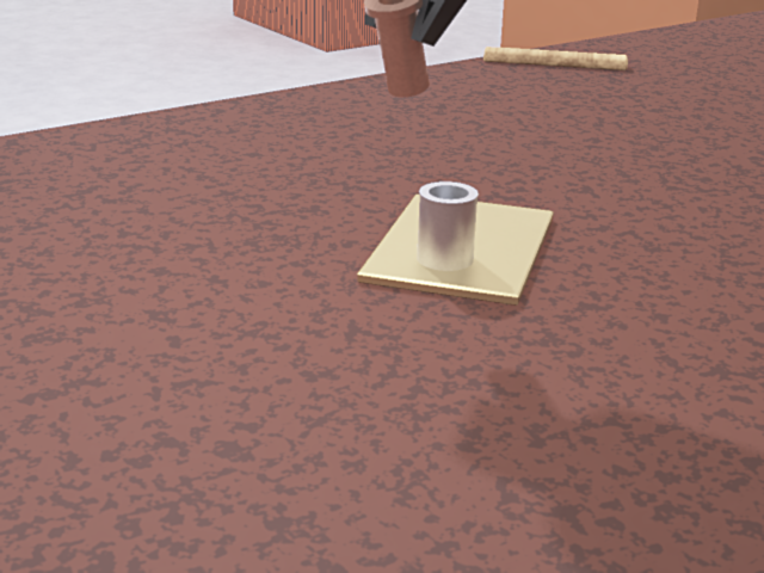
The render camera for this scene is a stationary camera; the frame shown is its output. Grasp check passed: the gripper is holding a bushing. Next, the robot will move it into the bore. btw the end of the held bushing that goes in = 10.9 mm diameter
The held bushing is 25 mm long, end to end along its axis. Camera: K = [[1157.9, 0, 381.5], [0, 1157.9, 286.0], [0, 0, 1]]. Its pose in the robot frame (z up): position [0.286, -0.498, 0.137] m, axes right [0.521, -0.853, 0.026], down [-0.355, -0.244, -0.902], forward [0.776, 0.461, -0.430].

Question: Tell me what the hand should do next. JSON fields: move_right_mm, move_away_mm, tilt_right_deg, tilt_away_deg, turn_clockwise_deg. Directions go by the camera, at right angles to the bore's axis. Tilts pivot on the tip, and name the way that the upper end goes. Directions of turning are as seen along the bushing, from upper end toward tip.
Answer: {"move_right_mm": 11.9, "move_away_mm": 6.5, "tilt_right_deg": 10, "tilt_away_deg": 13, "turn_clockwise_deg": 0}
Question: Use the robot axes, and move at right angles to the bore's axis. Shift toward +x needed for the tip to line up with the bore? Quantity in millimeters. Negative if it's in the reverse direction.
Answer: 11.4
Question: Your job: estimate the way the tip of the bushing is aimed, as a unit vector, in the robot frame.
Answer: [0.28, -0.05, -0.96]
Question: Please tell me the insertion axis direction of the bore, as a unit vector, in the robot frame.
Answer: [0.00, 0.00, -1.00]
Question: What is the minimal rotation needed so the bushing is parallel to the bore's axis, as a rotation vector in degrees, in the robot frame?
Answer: [3, 17, 0]
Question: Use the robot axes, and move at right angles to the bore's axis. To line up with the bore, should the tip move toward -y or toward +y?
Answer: -y
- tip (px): [408, 86]
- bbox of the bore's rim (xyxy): [428, 185, 469, 199]
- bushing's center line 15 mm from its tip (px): [399, 34]
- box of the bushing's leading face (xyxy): [388, 76, 429, 97]
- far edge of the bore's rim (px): [448, 185]
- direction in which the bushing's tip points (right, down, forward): [0.17, 0.77, 0.61]
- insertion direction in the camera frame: [-0.03, 0.90, 0.43]
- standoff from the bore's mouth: 31.2 mm
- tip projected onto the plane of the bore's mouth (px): [404, 198]
